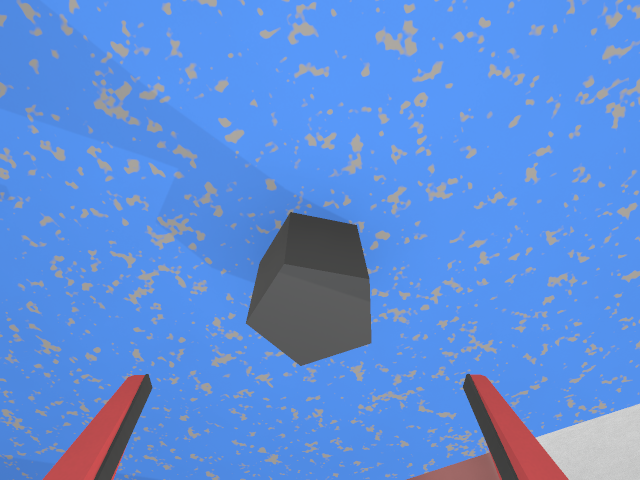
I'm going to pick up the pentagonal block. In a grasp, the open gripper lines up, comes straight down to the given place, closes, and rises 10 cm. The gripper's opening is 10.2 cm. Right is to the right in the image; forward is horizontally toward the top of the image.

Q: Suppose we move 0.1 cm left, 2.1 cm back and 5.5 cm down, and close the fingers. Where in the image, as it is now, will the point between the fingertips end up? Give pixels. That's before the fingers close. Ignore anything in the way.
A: (308, 318)

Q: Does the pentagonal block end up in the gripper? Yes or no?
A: No
